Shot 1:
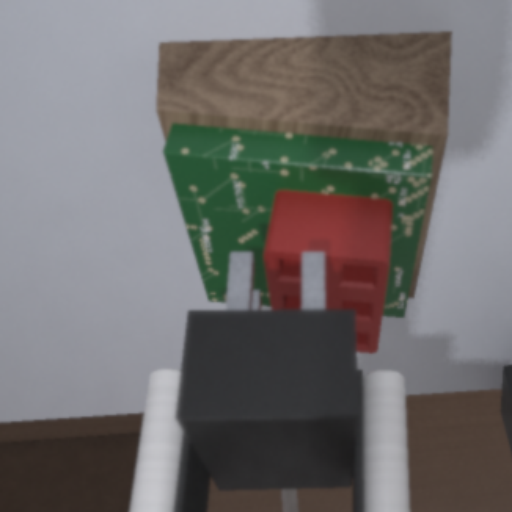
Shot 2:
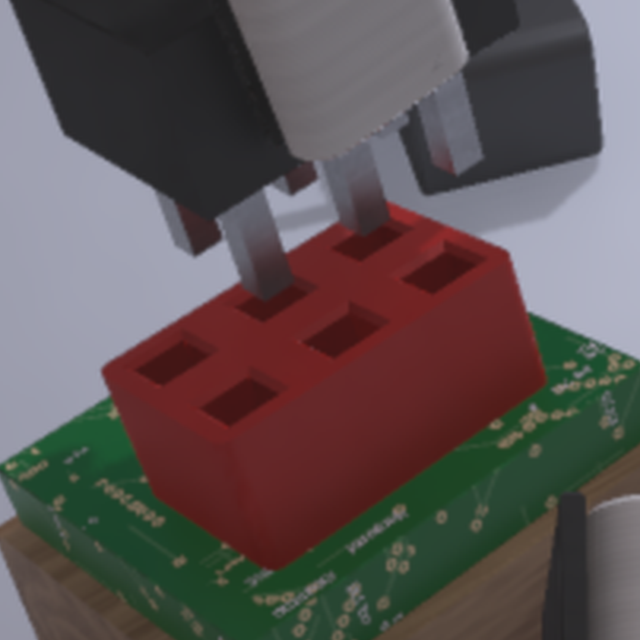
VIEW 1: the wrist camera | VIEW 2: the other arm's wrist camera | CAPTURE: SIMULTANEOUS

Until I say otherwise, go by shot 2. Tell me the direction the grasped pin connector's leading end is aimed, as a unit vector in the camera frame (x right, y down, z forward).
[0.19, 0.75, 0.63]
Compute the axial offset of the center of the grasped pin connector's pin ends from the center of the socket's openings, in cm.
0.46 cm
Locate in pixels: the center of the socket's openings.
(304, 312)
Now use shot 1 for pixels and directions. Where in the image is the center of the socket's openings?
(326, 308)
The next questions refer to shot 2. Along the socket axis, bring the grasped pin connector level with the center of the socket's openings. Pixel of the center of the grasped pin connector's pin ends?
(343, 240)
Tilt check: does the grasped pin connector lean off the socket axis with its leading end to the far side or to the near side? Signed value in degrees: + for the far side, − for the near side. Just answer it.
6
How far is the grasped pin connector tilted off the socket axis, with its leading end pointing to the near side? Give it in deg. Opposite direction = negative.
-6
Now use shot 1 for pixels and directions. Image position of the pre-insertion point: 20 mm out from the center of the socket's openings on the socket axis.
(316, 396)
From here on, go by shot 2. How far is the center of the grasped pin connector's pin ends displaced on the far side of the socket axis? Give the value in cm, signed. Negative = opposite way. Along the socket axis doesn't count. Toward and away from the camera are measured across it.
1.14
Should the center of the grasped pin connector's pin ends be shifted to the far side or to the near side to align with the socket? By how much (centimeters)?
Near side, 1.14 cm
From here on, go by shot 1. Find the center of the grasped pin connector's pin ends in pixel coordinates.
(283, 295)
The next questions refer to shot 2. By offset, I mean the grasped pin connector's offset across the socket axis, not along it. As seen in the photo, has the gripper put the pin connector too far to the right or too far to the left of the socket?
It has put it too far to the right.
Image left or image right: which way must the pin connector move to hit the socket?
Image left
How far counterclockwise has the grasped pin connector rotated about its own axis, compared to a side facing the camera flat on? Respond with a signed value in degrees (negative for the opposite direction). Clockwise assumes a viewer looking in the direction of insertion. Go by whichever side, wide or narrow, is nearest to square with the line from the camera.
28
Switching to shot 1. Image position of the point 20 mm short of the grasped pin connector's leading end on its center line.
(280, 393)
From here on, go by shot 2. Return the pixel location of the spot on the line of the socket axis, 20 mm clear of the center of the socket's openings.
(238, 131)
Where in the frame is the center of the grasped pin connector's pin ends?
(329, 201)
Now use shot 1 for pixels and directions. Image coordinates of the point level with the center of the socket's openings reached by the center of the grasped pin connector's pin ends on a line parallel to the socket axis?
(286, 276)
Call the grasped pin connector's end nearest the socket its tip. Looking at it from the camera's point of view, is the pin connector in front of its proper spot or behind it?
front
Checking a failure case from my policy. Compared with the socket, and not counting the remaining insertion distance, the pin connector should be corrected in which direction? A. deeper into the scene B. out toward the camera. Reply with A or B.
A
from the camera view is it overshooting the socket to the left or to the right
to the left
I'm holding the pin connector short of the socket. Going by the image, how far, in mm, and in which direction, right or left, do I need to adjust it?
8.8 mm, right
